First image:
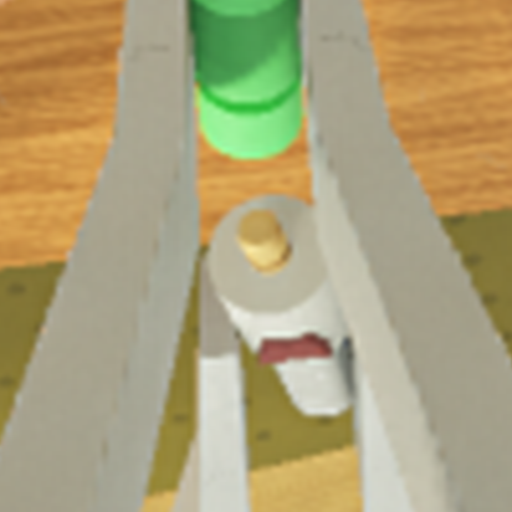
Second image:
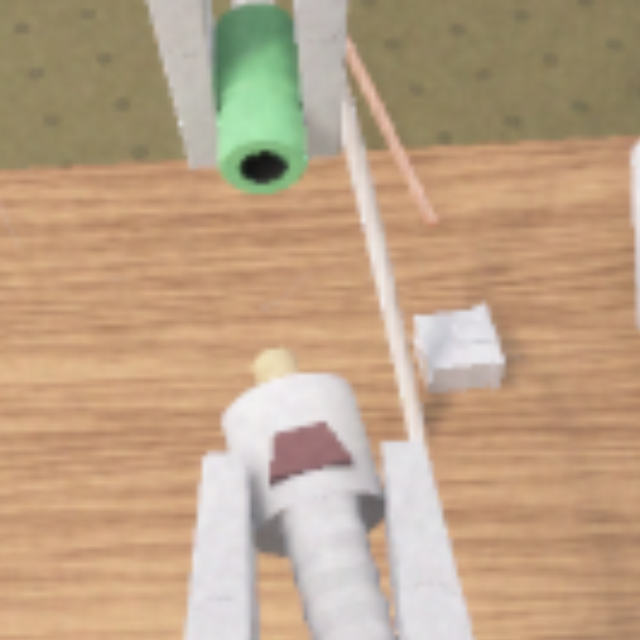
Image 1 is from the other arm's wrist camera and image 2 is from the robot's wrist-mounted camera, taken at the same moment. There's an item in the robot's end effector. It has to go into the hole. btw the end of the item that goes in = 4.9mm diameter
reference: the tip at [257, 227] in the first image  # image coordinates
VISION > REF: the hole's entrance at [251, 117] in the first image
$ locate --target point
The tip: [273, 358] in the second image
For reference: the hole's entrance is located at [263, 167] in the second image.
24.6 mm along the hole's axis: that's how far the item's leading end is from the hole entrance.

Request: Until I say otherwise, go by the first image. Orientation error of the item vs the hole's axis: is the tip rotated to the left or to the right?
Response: Left
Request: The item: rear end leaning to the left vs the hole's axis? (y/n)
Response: No
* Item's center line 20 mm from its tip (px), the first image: [294, 305]
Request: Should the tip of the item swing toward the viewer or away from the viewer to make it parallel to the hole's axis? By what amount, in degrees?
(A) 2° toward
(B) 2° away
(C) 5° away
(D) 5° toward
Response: C
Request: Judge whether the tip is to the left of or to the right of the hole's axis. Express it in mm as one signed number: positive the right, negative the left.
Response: -0.2
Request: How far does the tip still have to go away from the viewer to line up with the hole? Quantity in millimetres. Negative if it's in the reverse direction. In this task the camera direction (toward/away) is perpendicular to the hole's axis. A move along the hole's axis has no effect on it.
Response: -3.2
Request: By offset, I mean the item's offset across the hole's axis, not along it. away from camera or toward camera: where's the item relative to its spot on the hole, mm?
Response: away from camera, 3.2 mm
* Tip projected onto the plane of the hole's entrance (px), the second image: [262, 185]
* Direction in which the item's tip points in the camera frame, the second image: [-0.22, -0.83, 0.51]
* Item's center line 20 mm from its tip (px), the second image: [320, 523]
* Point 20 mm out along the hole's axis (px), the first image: [259, 229]
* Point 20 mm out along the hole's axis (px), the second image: [271, 307]
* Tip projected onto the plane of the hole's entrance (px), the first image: [247, 91]
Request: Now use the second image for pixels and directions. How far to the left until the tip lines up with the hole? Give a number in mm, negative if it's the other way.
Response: -0.2
